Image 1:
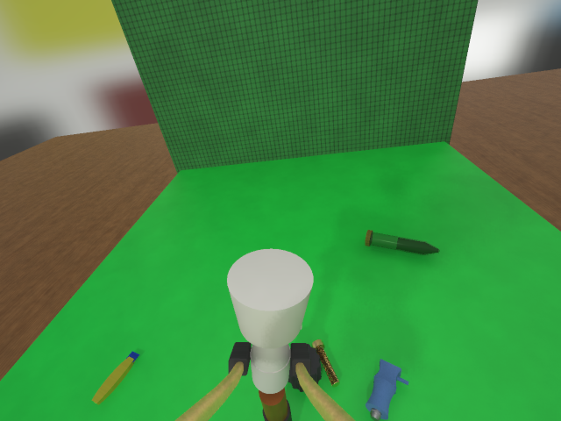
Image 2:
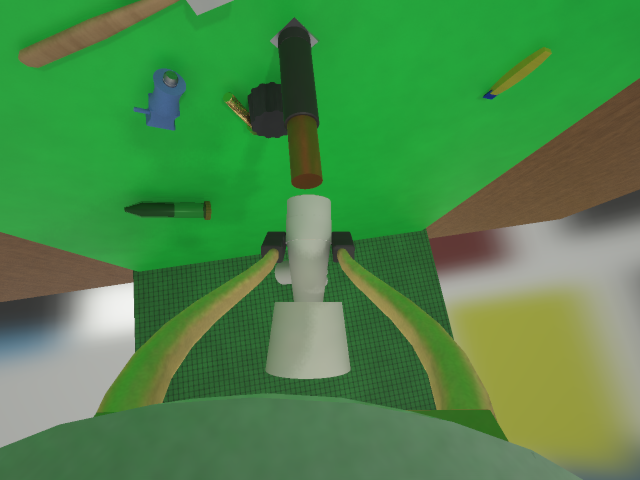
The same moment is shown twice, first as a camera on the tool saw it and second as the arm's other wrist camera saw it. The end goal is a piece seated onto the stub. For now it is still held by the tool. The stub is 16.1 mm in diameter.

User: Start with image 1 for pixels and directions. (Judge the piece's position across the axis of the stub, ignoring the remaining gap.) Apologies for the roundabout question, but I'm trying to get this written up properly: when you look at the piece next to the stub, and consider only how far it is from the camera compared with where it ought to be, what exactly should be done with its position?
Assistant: Move it closer to the camera
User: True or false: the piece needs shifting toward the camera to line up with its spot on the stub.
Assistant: True
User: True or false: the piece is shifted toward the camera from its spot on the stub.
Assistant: False
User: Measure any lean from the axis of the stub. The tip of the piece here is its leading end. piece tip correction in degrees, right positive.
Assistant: 7
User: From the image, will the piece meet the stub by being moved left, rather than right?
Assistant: Yes
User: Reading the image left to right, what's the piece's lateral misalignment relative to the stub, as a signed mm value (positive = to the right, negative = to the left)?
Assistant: +2 mm
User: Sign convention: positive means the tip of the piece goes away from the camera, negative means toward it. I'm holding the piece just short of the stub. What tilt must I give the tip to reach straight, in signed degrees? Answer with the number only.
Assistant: 5
